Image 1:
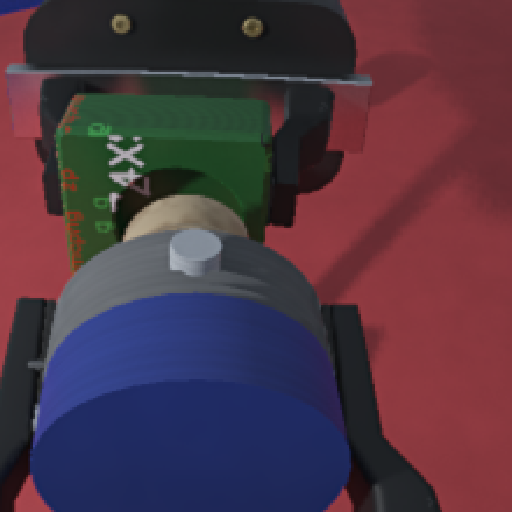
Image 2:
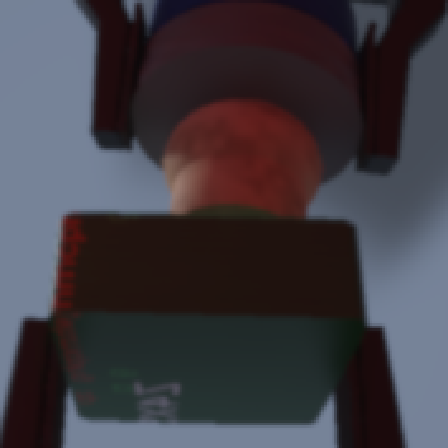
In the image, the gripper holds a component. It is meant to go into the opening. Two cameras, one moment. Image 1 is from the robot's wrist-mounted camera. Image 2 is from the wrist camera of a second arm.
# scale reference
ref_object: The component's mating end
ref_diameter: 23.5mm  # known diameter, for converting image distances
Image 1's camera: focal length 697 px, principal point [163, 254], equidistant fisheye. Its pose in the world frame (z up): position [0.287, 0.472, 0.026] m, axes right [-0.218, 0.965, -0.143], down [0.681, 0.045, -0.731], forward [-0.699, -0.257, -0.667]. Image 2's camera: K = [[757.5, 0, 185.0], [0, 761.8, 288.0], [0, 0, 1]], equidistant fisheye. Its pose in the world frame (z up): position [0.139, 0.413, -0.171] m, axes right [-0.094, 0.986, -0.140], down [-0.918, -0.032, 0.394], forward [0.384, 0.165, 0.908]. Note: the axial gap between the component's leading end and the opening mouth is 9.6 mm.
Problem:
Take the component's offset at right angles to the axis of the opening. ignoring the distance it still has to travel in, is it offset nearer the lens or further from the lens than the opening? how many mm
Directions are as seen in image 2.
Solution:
further from the lens, 2.8 mm
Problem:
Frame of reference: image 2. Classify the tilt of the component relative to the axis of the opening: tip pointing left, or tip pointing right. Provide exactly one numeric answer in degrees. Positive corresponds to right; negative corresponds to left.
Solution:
-6
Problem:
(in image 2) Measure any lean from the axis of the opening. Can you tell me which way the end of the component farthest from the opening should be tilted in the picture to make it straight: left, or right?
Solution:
Left
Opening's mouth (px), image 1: [179, 225]
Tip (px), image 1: [186, 244]
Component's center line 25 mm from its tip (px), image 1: [188, 340]
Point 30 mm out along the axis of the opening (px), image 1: [162, 329]
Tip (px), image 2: [235, 242]
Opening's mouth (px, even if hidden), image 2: [224, 284]
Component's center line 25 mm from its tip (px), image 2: [246, 128]
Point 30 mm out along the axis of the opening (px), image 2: [222, 138]
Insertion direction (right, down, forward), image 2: [-0.02, 0.87, -0.48]
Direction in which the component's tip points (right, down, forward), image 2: [-0.11, 0.88, -0.47]
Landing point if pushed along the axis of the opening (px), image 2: [236, 292]
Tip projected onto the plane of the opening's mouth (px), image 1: [190, 215]
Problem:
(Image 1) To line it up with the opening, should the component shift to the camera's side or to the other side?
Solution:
the other side
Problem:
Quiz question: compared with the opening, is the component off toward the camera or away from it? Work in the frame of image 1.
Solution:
Toward it
